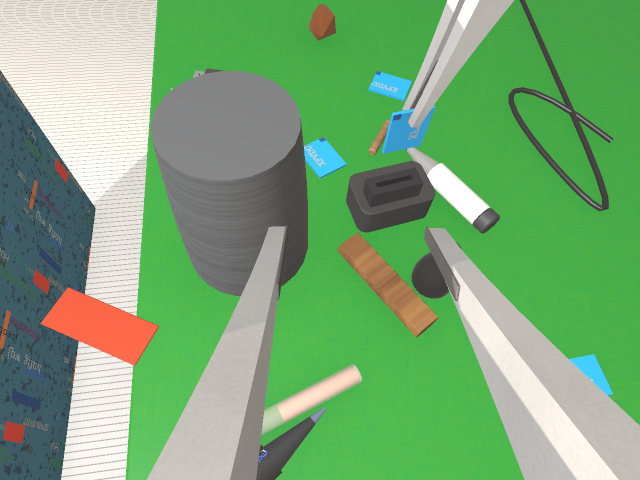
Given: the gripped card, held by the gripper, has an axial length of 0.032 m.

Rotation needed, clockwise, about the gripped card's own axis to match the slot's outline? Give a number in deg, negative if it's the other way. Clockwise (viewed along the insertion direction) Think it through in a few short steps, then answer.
Across its lower end, its midline runs from [382, 152] to [419, 144]
Matched to the slot, that would run from [382, 152] to [419, 144]
So it's rolled about 0°
Answer: 0
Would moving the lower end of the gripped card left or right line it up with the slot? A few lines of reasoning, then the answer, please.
Lower end at [401, 148], slot at [394, 181]
Gap along the axis ≈ 28.9 mm
Pushed straight in, it lands at [392, 178]
Its miss has a component of 2.9 px left
Scale that way ≈ 1.56 px/mm
Offset = 2.9 / 1.56 = 1.9 mm
Answer: Right
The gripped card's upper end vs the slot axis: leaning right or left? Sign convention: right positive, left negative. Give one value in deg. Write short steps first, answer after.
Lower end at [401, 148]
20 mm back along its center line: [408, 125]
If it were straight, that would be at [408, 124]
The difference has a component of 0.5 px right
At about 1.82 px/mm, that's 0.5 / 1.82 = 0.3 mm
Its upper end leans asin(0.3 / 20) = 1° that way, so its lower end points left
Answer: 1
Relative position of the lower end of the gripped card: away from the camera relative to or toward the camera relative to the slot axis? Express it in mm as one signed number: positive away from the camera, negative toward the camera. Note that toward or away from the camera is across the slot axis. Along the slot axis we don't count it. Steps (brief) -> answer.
Lower end at [401, 148], slot at [394, 181]
Gap along the axis ≈ 28.9 mm
Pushed straight in, it lands at [392, 178]
Its miss has a component of 1.9 px away from the camera
Scale that way ≈ 1.22 px/mm
Offset = 1.9 / 1.22 = 1.6 mm
Answer: 1.6
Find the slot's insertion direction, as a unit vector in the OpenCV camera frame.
[-0.04, 0.50, 0.87]
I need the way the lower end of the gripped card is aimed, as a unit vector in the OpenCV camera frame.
[-0.05, 0.47, 0.88]
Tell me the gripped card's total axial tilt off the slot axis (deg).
2°
